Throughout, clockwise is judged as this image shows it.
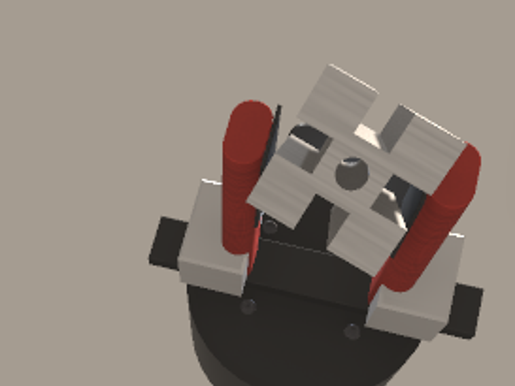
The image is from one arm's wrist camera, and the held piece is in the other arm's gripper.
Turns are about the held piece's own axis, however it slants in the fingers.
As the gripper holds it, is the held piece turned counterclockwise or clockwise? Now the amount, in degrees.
18° clockwise
